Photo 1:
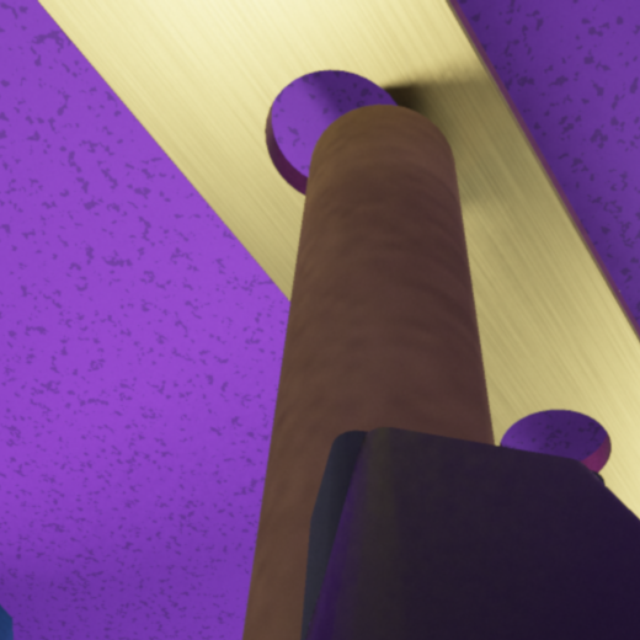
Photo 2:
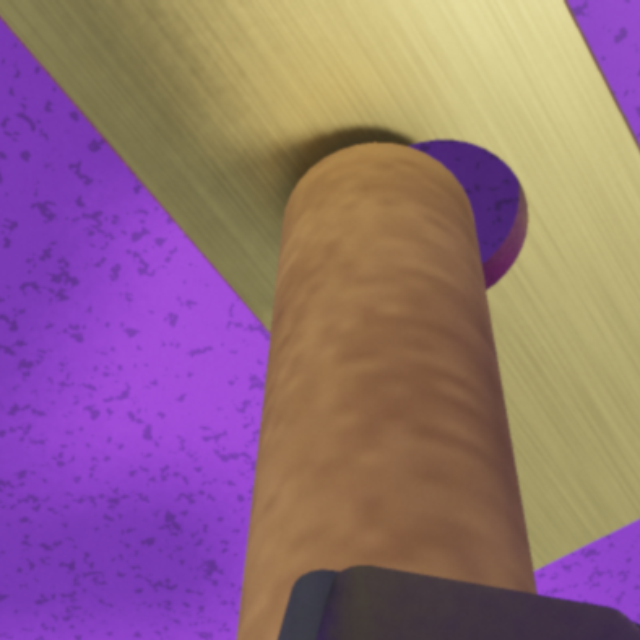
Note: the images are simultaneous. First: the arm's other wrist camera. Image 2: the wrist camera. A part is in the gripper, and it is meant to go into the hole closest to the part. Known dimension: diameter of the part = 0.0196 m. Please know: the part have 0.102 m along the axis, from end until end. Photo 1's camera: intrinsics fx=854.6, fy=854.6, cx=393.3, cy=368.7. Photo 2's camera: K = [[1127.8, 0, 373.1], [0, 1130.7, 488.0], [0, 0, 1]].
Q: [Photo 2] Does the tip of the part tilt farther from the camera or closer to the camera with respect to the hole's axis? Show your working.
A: If it were straight, the part would be seen about 28° from end-on
It's seen about 27° from end-on
Its rear end leans 28 - 27 = 1° closer to the camera, so its tip points farther from the camera
So: farther
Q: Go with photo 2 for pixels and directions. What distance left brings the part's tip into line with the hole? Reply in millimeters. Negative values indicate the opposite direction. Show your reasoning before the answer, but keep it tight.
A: Tip at [378, 226], hole at [437, 228]
Gap along the axis ≈ 3.3 mm
Pushed straight in, it lands at [375, 211]
Its miss has a component of 56.3 px left
Scale that way ≈ 9.44 px/mm
Offset = 56.3 / 9.44 = 6.0 mm
So: -6.0
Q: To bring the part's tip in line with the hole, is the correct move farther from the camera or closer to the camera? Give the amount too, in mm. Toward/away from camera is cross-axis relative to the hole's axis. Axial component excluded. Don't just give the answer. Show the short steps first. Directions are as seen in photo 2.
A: Photo 2: tip at [378, 226], hole at [437, 228]
Photo 1: tip at [382, 167], hole at [336, 140]
Let g be the gap along the axis, d the offset away from photo 2's camera, and s the offset to the right in photo 2
s ≈ -6.0 mm
In photo 2 it looks -1.9 mm out along the axis: 0.48 g + 0.88 d + 0.04 s = -1.9
In photo 1 it looks 1.5 mm out along the axis: 0.43 g - 0.78 d + 0.46 s = 1.5
Solving: g = 3.3 mm, d = -3.7 mm
So: farther, 3.7 mm
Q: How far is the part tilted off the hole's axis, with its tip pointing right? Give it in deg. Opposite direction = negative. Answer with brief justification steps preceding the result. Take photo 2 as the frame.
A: Tip at [378, 226]
30 mm back along its center line: [383, 394]
If it were straight, that would be at [411, 397]
The difference has a component of 26.7 px left
At about 12.05 px/mm, that's 26.7 / 12.05 = 2.2 mm
Its rear end leans asin(2.2 / 30) = 4° that way, so its tip points right
So: 4
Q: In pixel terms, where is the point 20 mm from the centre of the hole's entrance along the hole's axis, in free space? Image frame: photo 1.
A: [316, 212]
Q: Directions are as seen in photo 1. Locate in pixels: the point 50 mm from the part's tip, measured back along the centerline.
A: [382, 420]
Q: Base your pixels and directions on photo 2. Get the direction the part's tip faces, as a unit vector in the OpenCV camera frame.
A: [-0.01, -0.64, 0.77]
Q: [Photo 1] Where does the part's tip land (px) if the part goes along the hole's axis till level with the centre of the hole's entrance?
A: [384, 157]
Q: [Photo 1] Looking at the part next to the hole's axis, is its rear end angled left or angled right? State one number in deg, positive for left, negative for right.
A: -5
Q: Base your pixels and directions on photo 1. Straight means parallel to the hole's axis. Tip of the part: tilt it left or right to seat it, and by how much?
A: Right by 5°
